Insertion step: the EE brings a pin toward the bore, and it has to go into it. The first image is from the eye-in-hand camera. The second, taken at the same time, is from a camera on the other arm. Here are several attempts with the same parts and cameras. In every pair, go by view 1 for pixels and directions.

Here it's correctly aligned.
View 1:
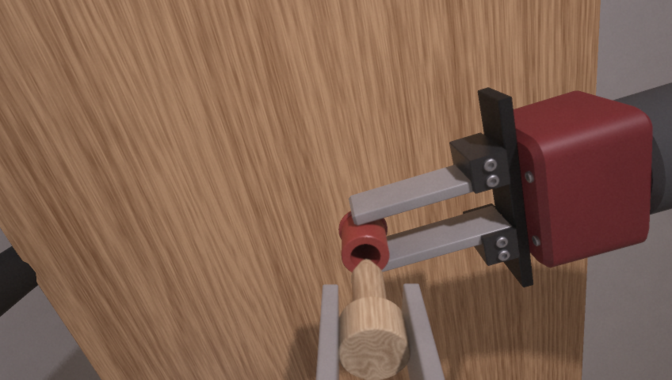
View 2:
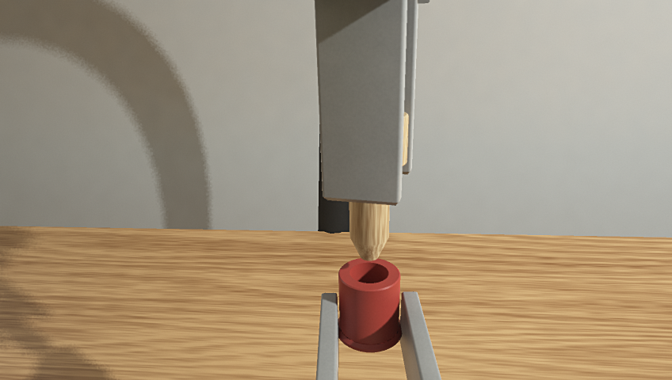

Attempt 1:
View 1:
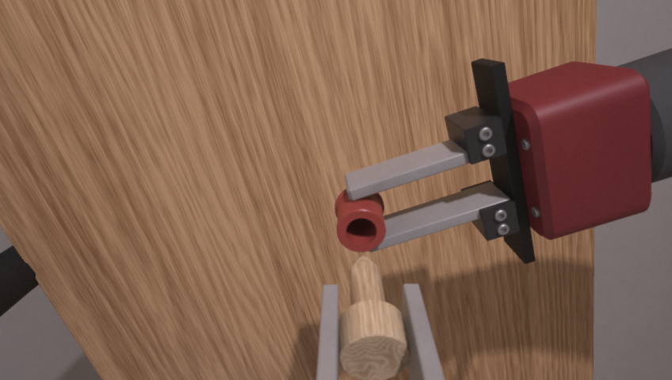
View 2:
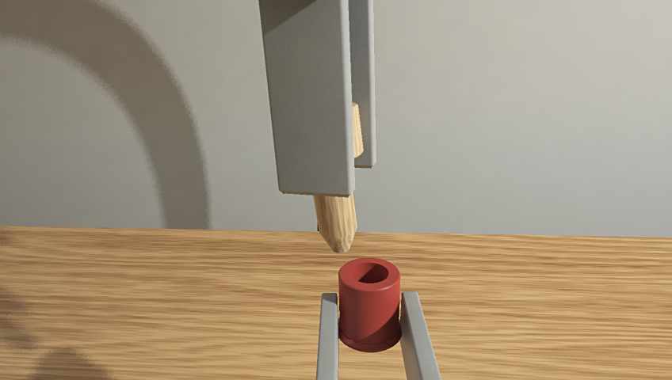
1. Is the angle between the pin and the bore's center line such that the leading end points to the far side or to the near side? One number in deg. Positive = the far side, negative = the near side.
-6
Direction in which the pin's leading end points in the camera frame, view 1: [-0.02, -0.49, 0.87]
